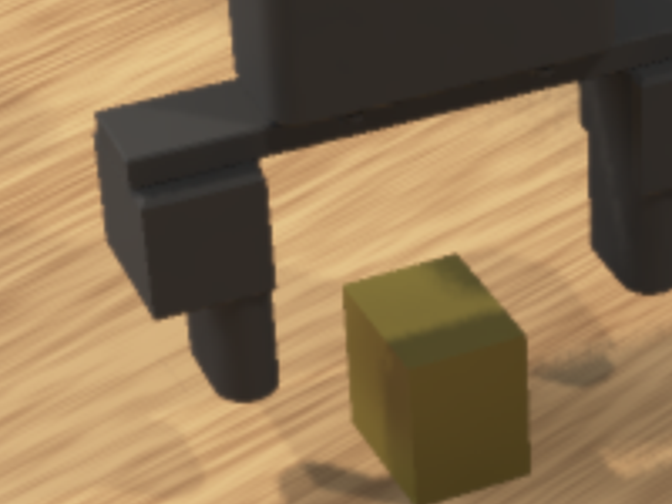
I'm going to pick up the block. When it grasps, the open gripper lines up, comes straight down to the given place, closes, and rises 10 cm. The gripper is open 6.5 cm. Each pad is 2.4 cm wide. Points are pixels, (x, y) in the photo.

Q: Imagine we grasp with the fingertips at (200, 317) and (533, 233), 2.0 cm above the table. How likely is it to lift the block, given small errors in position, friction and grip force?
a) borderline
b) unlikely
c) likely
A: b
